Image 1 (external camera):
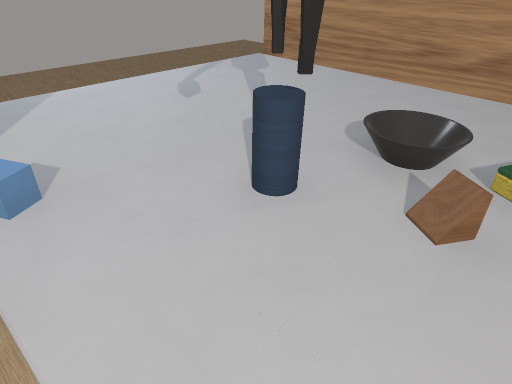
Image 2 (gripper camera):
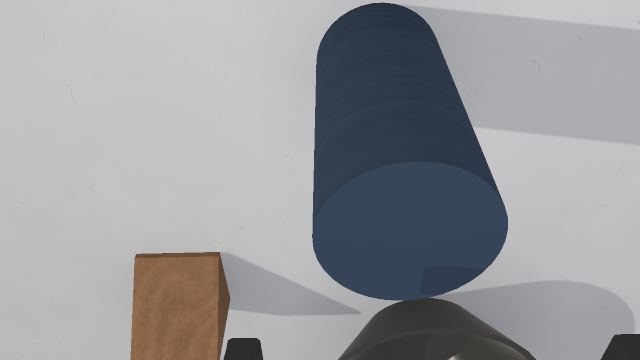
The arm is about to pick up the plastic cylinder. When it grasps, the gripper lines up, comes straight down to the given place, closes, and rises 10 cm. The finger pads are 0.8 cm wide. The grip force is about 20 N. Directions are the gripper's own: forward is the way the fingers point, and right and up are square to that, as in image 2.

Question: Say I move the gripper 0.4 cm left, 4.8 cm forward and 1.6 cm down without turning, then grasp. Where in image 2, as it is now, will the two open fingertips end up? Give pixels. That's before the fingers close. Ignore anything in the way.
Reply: (269, 243) and (508, 240)

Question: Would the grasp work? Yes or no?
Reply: No

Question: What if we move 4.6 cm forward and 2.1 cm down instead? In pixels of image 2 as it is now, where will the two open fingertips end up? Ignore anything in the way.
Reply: (282, 258) and (519, 255)

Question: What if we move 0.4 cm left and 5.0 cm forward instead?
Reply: (263, 197) and (515, 193)

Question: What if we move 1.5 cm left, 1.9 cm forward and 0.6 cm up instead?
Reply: (202, 267) and (511, 263)

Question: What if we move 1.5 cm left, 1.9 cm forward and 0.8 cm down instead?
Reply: (214, 303) and (501, 300)
